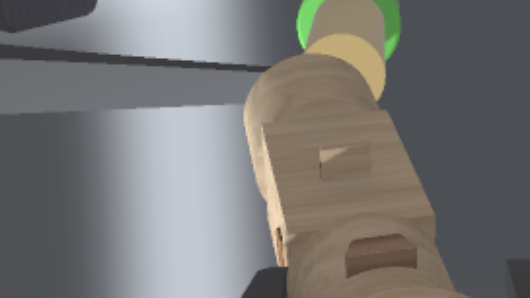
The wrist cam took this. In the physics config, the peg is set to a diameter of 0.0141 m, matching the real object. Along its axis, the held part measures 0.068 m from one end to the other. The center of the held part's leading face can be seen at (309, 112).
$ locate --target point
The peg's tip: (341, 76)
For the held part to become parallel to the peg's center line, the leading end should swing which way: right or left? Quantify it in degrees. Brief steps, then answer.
Leading end at (309, 112)
30 mm back along its center line: (346, 226)
If it were straight, that would be at (293, 183)
The difference has a component of 51.8 px right
At about 8.37 px/mm, that's 51.8 / 8.37 = 6.2 mm
Its rear end leans asin(6.2 / 30) = 12° that way, so its leading end points left
So: right, 12°
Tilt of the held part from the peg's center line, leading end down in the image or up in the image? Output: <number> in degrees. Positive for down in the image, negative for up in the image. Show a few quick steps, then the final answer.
Leading end at (309, 112)
30 mm back along its center line: (346, 226)
If it were straight, that would be at (293, 183)
The difference has a component of 47.7 px down in the image
At about 7.81 px/mm, that's 47.7 / 7.81 = 6.1 mm
Its rear end leans asin(6.1 / 30) = 12° that way, so its leading end points up in the image
So: -12
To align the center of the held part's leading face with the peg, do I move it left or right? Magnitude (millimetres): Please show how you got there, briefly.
Leading end at (309, 112), peg at (341, 76)
Gap along the axis ≈ 20.5 mm
Pushed straight on, it lands at (317, 76)
Its miss has a component of 24.6 px left
Scale that way ≈ 6.17 px/mm
Offset = 24.6 / 6.17 = 4.0 mm
So: right, 4.0 mm
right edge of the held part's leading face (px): (373, 105)
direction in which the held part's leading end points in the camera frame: [-0.24, -0.46, 0.85]
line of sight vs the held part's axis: 29°
